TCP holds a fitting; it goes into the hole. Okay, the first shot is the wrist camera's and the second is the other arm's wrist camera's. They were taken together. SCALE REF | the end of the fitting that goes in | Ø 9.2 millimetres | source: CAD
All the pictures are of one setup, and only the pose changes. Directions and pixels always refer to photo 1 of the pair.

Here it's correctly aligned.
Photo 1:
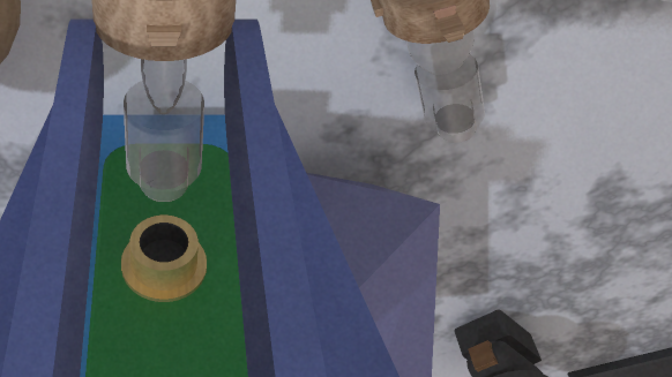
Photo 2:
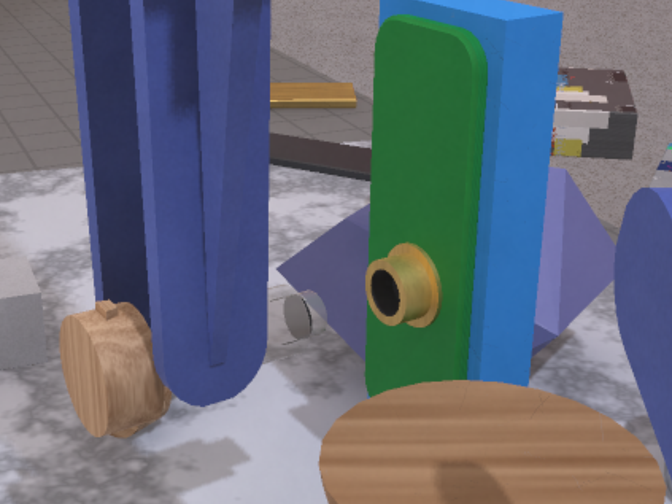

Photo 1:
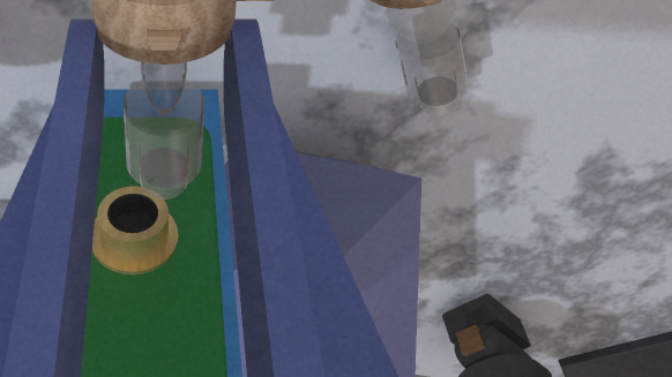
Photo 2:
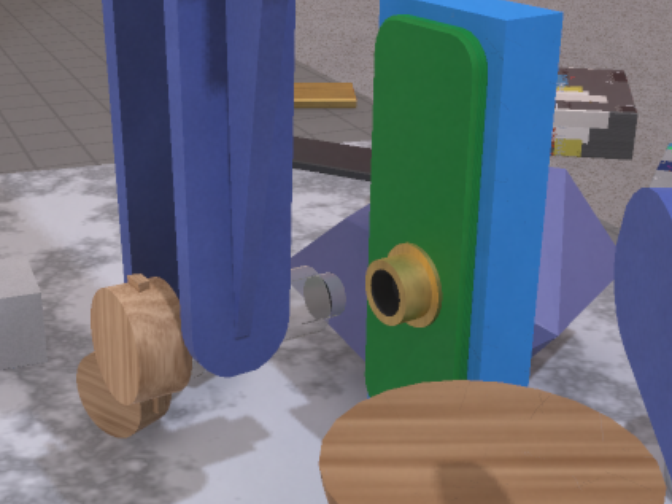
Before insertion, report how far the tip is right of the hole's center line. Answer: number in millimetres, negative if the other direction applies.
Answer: +6.1
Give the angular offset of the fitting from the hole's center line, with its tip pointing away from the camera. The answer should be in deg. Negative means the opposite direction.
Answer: +2
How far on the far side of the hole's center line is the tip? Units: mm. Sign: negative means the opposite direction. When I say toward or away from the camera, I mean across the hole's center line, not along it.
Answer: +0.3
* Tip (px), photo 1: (163, 181)
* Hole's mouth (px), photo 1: (132, 212)
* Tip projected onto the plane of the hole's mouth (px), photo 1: (163, 210)

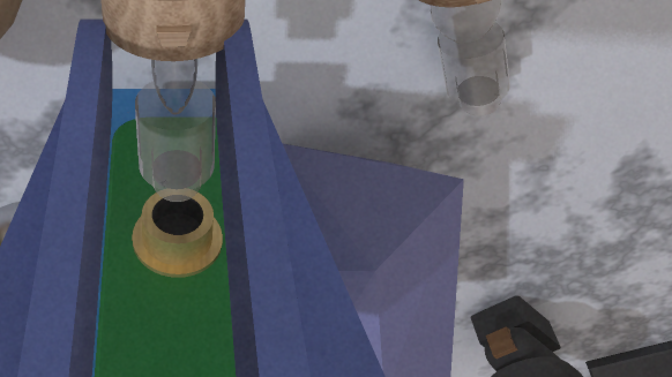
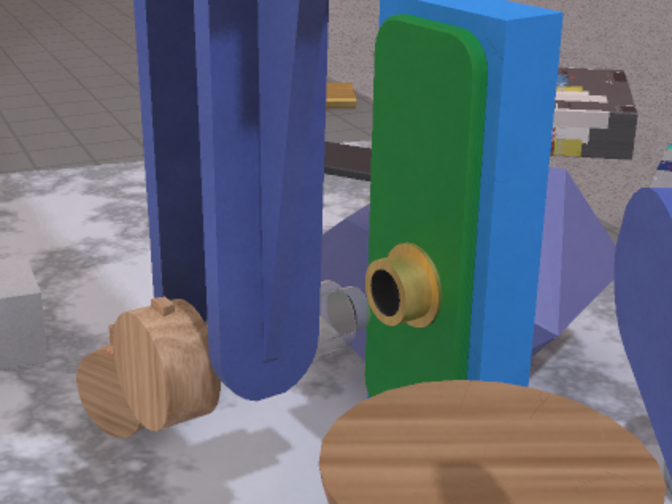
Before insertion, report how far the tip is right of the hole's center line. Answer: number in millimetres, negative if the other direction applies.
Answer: -0.2
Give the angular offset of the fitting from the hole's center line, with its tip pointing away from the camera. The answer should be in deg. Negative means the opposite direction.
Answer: 0
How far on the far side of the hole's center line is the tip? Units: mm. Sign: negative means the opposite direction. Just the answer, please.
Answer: +1.5
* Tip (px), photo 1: (177, 184)
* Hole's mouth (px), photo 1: (177, 214)
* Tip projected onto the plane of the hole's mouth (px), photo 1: (176, 208)

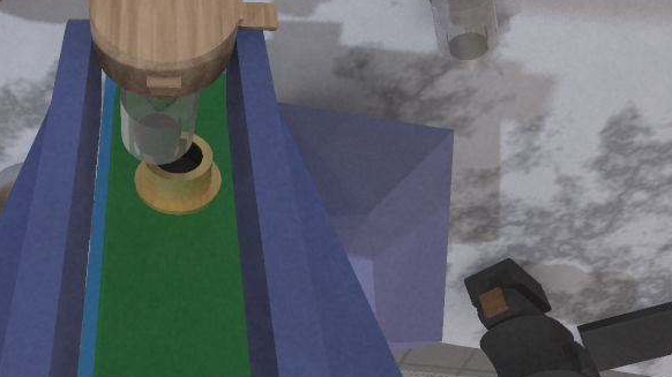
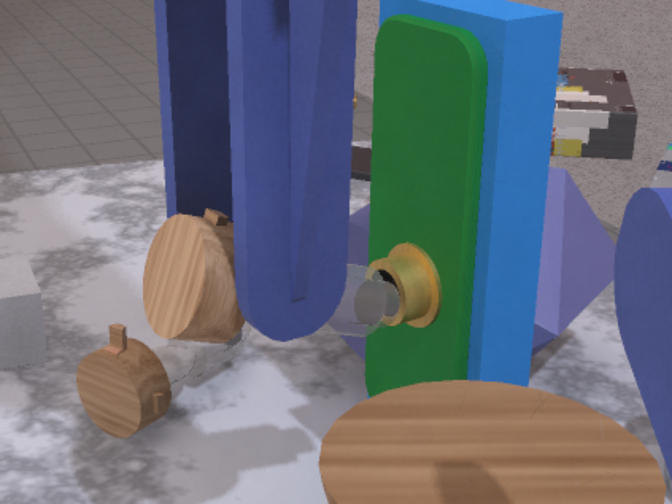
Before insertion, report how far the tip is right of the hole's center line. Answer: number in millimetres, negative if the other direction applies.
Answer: -4.3
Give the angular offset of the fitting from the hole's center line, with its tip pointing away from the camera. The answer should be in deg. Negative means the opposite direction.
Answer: +20
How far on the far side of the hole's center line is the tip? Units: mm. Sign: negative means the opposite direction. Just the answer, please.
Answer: +0.2
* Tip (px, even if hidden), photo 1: (156, 144)
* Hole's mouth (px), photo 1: (178, 155)
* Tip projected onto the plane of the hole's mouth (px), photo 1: (156, 154)
